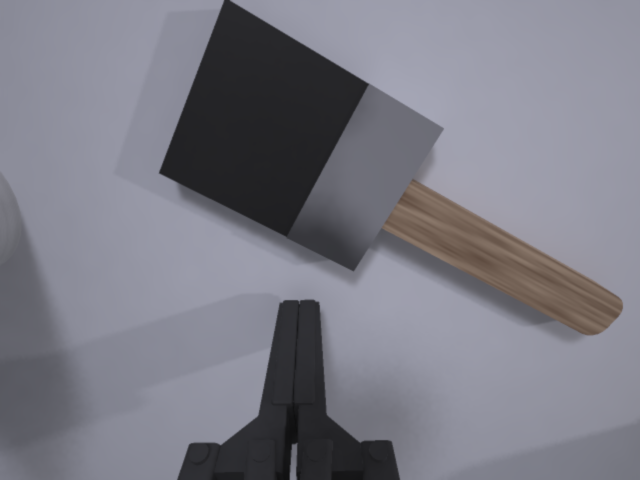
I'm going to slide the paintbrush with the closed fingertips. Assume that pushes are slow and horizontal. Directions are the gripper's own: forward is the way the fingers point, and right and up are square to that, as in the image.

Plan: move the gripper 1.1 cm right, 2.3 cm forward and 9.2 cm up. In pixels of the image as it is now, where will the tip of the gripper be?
(324, 42)

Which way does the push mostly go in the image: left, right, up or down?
up

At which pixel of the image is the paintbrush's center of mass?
(376, 191)

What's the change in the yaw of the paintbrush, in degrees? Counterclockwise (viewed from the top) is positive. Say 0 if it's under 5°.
-38
